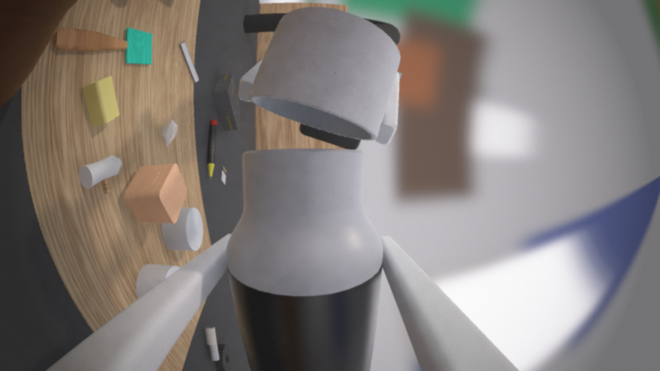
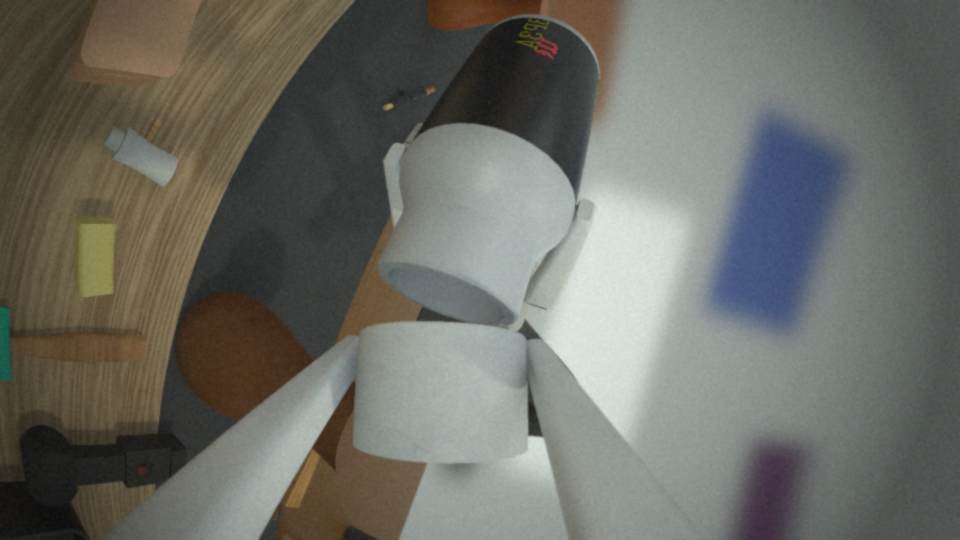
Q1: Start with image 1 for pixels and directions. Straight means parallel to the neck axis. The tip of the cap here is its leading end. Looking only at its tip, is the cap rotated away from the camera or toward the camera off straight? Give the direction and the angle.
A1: Away from the camera, 1.9°
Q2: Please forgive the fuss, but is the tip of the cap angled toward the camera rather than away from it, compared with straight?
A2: No
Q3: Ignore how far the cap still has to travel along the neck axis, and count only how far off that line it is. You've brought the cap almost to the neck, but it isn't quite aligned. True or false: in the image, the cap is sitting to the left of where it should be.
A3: False
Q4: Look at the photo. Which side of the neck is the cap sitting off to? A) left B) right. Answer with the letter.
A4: B
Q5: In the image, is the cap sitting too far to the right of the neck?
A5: Yes
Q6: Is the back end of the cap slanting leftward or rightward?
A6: It slants rightward.
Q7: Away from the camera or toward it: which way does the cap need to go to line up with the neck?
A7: away
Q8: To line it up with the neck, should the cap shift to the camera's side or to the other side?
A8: the other side
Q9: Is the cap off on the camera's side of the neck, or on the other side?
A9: the camera's side
